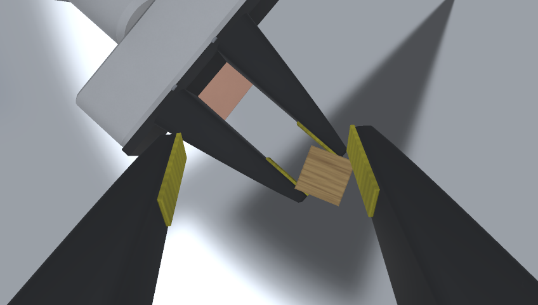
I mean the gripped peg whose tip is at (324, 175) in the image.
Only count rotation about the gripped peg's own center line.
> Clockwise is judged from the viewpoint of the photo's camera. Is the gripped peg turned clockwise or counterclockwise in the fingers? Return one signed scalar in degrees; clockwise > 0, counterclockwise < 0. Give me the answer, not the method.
-20

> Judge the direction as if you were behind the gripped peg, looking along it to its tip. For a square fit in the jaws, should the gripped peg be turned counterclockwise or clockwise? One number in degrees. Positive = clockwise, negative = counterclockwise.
-20
